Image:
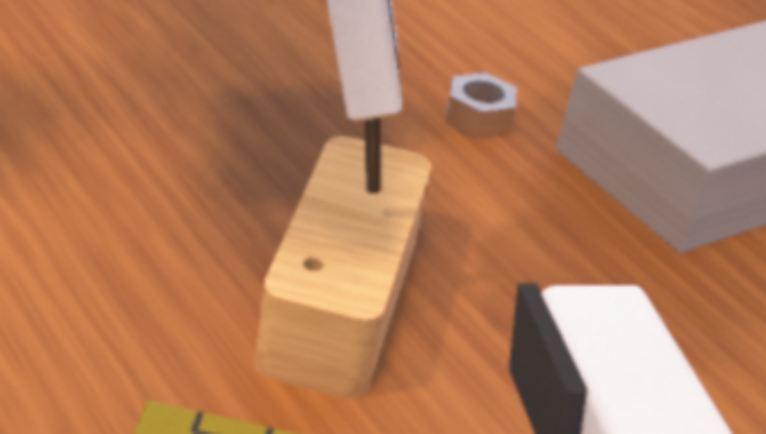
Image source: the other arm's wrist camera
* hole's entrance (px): (313,264)
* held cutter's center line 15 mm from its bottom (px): (373,145)
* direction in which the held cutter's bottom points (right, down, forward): [0.10, 0.66, 0.75]
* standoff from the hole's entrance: 8.4 mm
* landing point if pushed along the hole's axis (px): (368,216)
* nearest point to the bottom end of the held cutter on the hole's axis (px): (317,236)
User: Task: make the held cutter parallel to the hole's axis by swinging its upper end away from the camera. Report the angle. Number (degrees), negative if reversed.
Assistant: 12
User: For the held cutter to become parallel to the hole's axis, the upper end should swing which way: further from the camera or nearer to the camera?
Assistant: further
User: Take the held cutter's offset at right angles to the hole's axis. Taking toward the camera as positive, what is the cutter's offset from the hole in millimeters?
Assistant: -22.2 mm
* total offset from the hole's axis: 24.8 mm
